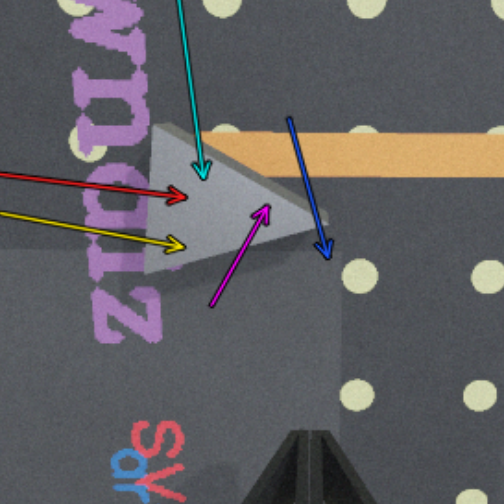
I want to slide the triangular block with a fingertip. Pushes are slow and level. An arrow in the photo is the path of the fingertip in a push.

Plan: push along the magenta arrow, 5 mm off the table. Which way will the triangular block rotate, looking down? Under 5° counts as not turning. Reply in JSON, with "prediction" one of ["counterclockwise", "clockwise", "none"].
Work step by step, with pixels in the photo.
The push goes from [211, 305] to [267, 207].
In the photo, it goes mostly up.
The center of mass is at [214, 203].
The push's line passes right of the center of mass.
Pushing up, right of the center of mass, turns it counterclockwise.
Answer: {"prediction": "counterclockwise"}
